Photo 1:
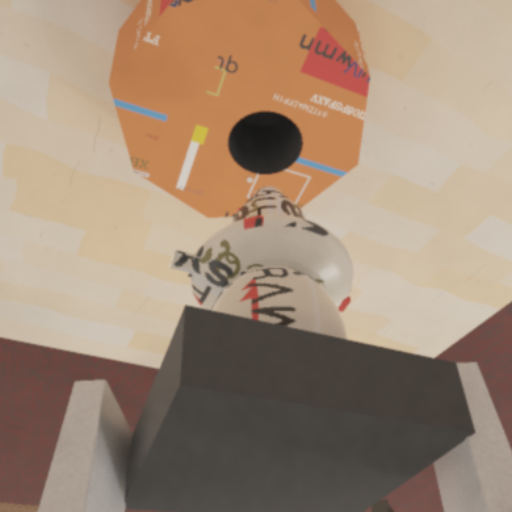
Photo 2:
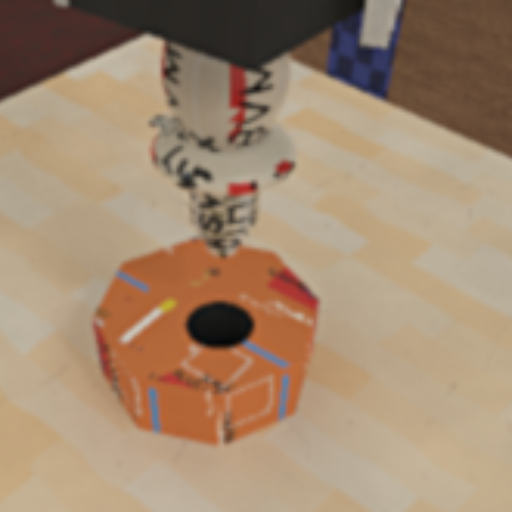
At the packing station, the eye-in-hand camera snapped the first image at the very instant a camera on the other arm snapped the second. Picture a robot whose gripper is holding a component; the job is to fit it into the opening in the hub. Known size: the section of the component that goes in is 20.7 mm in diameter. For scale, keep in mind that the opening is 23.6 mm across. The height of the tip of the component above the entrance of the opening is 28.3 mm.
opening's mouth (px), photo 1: (265, 144)
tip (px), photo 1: (268, 199)
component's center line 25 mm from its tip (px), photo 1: (271, 263)
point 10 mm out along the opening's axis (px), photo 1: (266, 165)
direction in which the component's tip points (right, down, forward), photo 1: [-0.06, -0.81, 0.58]
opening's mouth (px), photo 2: (219, 324)
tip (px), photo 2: (222, 248)
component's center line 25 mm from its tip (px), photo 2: (224, 171)
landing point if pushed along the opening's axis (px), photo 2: (222, 317)
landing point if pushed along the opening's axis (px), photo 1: (264, 135)

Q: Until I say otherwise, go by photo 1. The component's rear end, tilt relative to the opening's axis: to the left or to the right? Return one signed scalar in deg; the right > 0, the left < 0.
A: 0

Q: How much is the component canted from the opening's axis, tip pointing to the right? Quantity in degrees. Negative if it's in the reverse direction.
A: 0

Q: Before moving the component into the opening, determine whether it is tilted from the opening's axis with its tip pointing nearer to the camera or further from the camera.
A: further

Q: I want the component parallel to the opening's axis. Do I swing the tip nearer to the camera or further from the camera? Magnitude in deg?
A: 3° nearer

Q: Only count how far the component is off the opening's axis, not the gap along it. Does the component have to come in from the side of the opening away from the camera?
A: No
